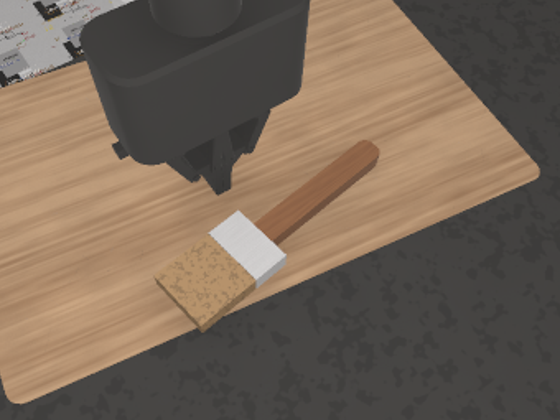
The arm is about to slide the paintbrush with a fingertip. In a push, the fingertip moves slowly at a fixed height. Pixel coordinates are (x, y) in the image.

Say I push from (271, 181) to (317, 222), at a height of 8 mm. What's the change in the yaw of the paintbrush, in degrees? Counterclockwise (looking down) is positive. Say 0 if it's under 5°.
-24
